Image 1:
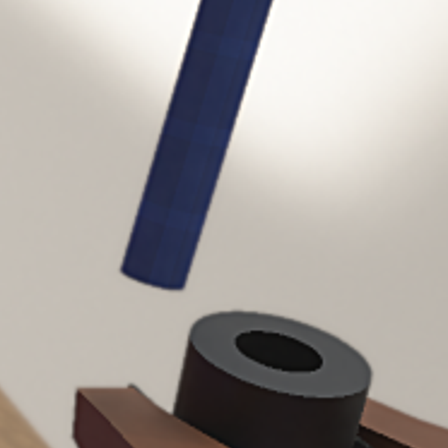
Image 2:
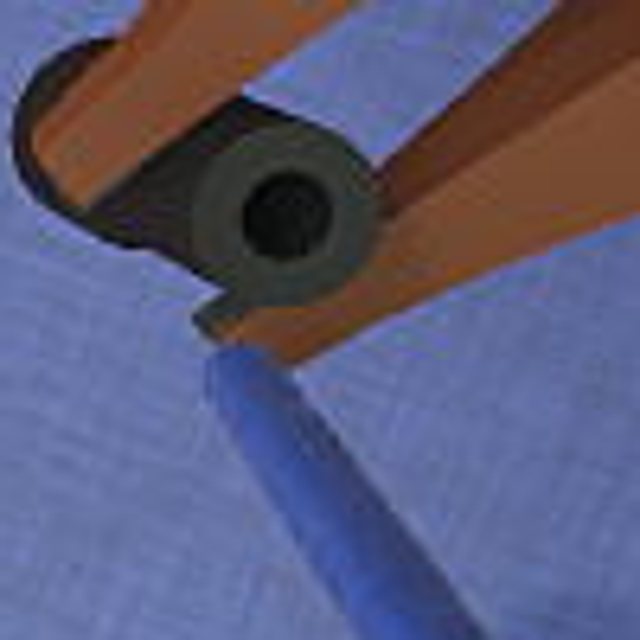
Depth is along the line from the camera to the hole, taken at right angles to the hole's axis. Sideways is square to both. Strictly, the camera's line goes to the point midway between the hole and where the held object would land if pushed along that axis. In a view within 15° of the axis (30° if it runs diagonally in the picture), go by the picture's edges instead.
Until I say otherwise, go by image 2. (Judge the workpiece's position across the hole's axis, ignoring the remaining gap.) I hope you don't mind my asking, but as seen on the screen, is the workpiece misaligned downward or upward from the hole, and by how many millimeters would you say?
Downward, 13.6 mm
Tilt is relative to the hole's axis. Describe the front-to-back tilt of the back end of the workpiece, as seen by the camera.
Leaning toward the camera
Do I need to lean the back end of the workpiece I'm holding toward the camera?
No.
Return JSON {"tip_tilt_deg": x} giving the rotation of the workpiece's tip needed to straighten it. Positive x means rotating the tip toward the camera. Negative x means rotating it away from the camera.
{"tip_tilt_deg": 12}
